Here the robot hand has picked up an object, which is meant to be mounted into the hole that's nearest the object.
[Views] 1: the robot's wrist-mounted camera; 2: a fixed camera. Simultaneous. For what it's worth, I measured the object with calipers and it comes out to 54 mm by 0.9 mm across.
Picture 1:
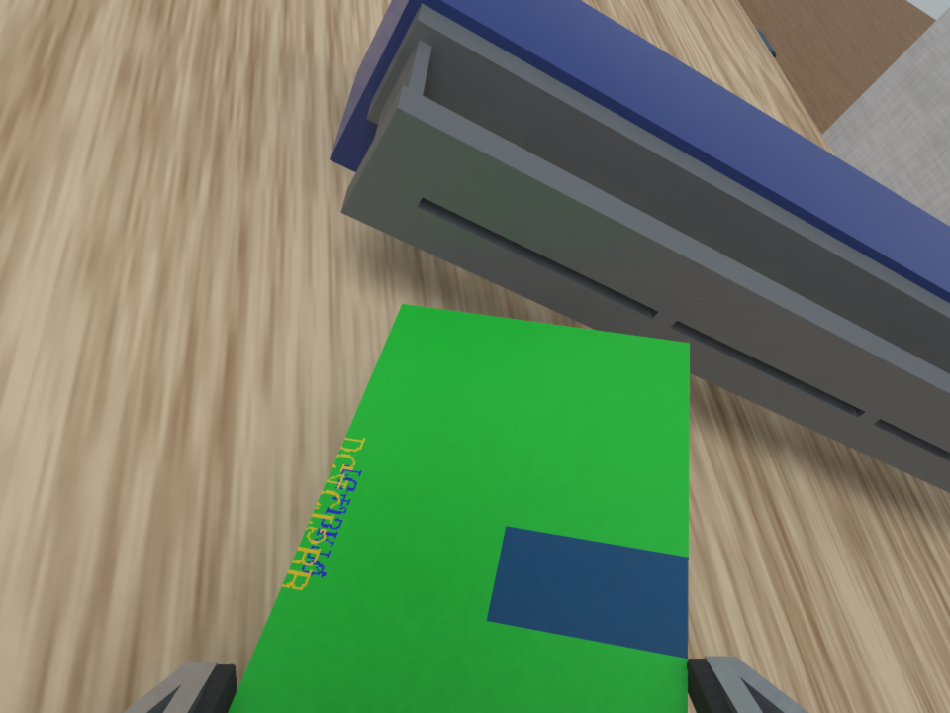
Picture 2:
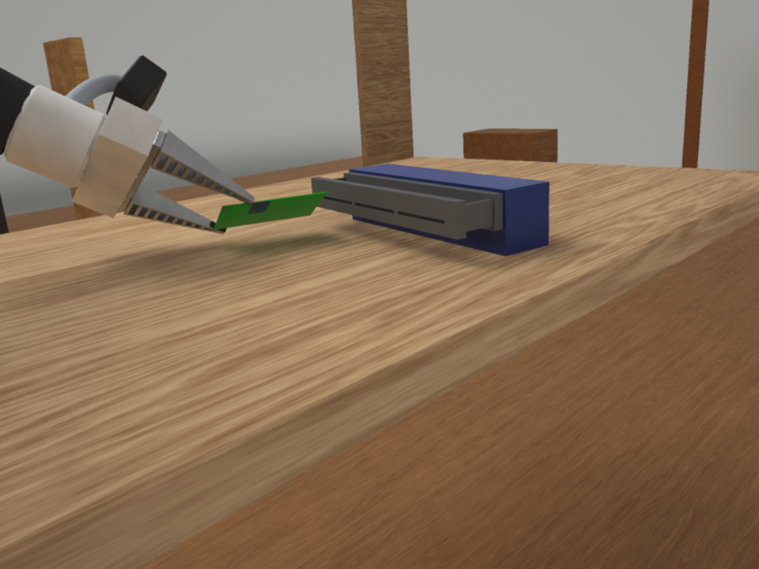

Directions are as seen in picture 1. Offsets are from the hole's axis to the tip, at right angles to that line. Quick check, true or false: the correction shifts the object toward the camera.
True

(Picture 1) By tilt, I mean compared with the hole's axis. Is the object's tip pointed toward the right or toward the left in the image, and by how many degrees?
Toward the right, 8°

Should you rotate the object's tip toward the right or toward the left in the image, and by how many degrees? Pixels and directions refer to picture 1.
Toward the left, 8°

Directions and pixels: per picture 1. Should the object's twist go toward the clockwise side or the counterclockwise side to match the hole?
clockwise

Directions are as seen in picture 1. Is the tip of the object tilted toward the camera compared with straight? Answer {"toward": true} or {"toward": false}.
{"toward": false}

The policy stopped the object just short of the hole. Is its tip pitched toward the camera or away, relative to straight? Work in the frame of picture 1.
Its tip is pitched away from the camera.

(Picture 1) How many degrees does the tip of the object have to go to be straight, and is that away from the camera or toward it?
5°, toward the camera
